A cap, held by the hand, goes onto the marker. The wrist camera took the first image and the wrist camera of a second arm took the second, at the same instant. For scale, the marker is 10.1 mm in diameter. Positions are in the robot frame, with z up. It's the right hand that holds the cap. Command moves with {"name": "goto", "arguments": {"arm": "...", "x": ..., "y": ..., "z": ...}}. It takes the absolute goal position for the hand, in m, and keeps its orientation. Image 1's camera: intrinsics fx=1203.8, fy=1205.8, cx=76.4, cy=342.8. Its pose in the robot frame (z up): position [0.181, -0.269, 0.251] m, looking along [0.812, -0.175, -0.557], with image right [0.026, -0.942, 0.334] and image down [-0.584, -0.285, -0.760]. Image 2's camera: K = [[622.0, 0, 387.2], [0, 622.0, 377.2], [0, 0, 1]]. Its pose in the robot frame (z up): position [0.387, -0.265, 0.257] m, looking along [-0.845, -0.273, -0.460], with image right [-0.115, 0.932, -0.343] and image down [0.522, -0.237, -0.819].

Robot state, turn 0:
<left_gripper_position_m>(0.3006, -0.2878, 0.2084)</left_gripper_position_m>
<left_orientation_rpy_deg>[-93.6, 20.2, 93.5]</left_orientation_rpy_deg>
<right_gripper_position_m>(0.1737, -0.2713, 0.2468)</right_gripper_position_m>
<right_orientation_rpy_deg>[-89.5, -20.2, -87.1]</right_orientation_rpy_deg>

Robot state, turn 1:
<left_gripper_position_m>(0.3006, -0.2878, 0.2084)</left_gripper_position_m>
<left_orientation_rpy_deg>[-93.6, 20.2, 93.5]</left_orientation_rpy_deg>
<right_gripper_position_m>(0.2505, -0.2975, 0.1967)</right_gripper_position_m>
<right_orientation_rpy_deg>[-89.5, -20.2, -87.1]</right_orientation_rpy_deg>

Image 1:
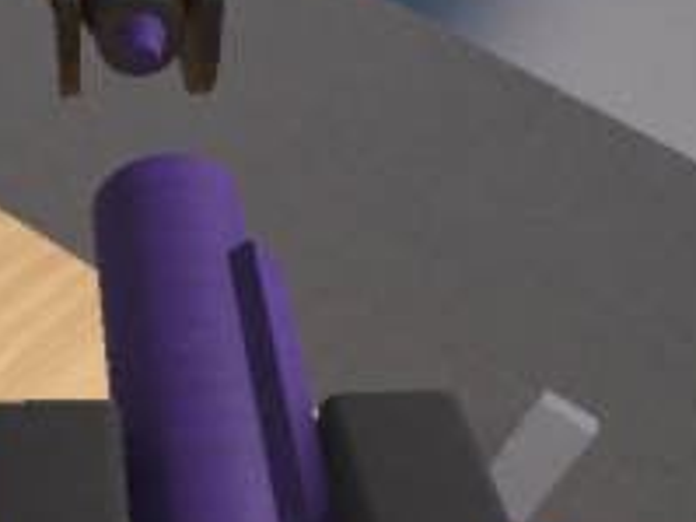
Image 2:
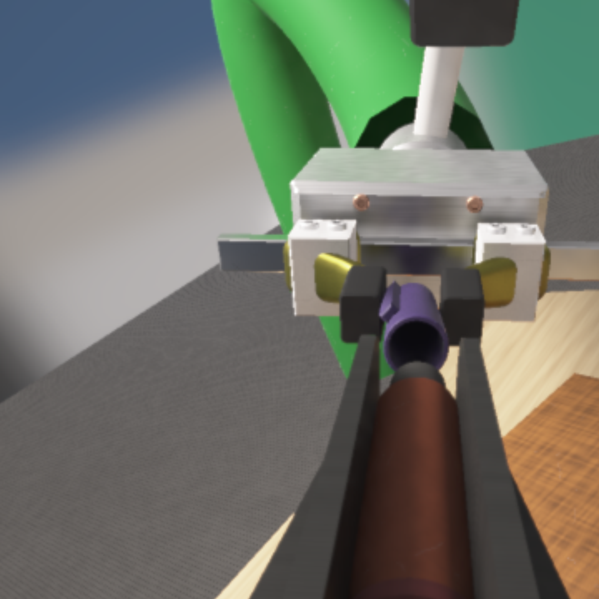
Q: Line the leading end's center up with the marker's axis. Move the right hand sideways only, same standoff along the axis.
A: {"name": "goto", "arguments": {"arm": "right", "x": 0.2501, "y": -0.2955, "z": 0.2004}}

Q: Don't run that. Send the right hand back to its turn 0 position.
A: {"name": "goto", "arguments": {"arm": "right", "x": 0.1737, "y": -0.2713, "z": 0.2468}}

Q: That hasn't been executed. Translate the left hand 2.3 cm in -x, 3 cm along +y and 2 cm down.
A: {"name": "goto", "arguments": {"arm": "left", "x": 0.2776, "y": -0.2578, "z": 0.1884}}
